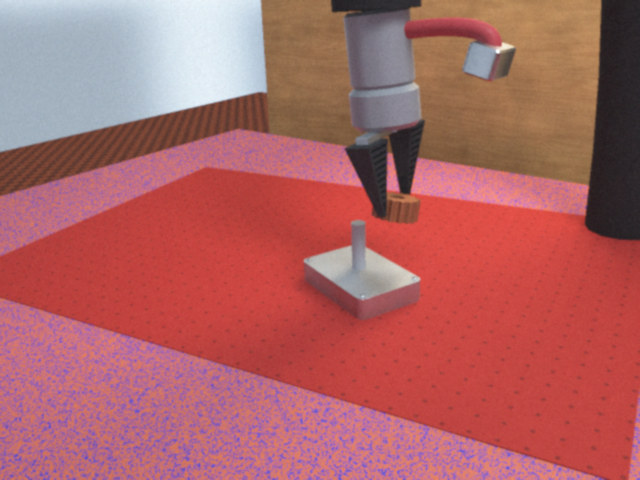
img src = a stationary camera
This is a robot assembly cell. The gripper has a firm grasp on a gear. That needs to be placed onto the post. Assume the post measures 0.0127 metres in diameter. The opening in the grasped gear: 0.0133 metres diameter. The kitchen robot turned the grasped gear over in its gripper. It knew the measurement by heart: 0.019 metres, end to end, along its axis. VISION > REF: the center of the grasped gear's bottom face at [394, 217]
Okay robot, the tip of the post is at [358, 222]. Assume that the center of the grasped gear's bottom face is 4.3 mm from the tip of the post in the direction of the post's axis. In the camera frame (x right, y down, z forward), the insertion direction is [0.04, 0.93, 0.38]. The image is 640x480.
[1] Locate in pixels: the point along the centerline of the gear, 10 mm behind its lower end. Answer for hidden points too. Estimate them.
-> [396, 206]
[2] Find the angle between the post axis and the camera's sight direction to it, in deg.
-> 68
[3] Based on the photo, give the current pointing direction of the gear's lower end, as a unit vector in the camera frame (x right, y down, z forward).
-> [-0.12, 0.96, 0.26]
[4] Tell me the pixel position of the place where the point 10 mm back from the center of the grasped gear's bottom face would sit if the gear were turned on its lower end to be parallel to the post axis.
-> [394, 207]
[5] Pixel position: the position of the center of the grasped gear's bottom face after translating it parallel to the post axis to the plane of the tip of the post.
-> [394, 222]
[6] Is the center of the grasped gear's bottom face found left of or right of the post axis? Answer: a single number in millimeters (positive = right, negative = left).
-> 32
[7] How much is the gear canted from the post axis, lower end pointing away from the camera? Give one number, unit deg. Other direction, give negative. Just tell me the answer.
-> -8
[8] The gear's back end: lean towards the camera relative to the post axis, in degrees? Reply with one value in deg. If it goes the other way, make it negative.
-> -8
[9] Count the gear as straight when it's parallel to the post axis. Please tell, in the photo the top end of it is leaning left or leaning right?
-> right
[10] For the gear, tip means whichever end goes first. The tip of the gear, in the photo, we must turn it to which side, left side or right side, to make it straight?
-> right
